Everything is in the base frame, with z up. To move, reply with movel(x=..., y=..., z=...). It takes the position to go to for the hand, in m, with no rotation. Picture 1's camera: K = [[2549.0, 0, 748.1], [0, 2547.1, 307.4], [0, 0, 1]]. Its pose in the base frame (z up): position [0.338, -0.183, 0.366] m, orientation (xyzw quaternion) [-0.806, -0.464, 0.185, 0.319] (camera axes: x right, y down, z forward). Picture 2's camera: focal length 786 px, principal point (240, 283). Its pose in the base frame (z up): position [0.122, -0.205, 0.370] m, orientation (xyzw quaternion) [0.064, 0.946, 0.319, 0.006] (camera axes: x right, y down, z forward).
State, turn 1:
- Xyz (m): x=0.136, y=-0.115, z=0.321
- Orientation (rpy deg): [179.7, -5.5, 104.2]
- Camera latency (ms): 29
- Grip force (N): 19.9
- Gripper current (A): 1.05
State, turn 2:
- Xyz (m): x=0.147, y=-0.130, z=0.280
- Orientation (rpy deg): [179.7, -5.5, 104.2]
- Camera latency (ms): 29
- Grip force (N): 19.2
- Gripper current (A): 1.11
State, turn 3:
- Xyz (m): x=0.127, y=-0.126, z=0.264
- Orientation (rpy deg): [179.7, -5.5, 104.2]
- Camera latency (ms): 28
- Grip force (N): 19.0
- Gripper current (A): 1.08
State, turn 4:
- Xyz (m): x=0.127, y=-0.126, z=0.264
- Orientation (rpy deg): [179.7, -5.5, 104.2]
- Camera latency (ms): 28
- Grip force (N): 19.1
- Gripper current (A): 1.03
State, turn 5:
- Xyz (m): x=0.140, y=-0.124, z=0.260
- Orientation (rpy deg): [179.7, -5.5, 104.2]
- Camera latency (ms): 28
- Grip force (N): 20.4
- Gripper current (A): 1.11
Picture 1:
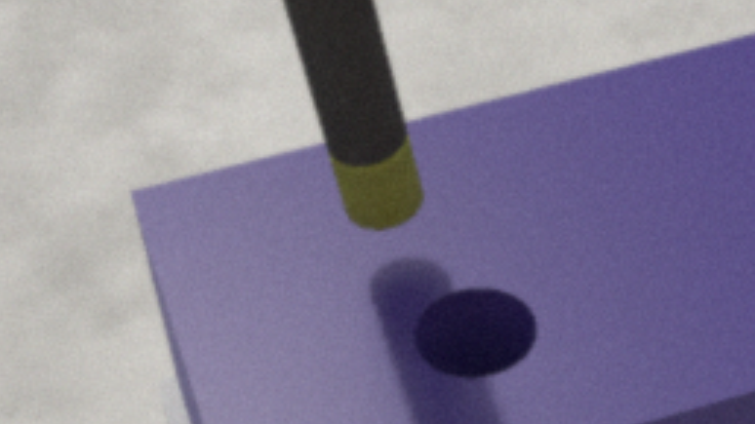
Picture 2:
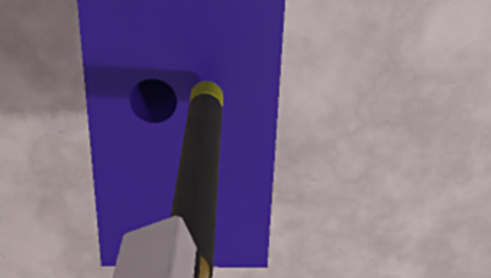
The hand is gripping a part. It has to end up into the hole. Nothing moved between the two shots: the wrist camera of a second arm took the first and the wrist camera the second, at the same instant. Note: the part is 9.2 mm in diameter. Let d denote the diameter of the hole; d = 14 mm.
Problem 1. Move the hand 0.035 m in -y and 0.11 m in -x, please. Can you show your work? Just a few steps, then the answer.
Now at x=0.140, y=-0.124, z=0.260
Move by x=-0.110, y=-0.035, z=0.000
x: 0.140 - 0.110 = 0.030
y: -0.124 - 0.035 = -0.159
z: 0.260 + 0.000 = 0.260
So: movel(x=0.030, y=-0.159, z=0.260)
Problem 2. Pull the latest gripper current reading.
1.11 A
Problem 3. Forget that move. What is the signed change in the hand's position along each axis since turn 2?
x=-0.007, y=0.006, z=-0.020
